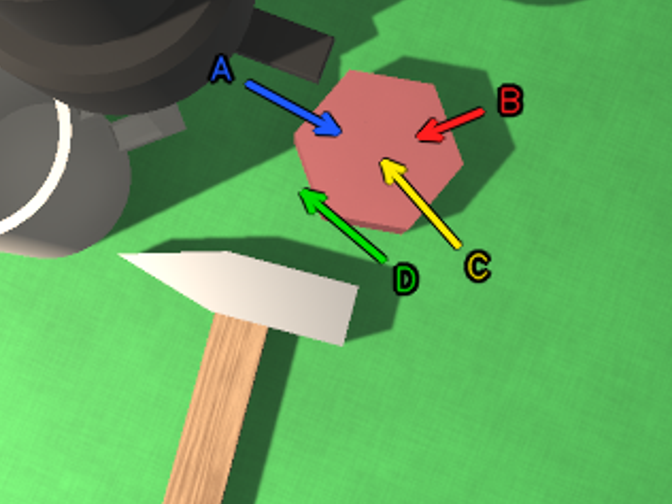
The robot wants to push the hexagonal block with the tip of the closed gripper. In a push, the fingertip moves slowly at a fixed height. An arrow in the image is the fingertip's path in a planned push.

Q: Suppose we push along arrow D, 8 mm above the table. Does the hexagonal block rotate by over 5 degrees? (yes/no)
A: yes
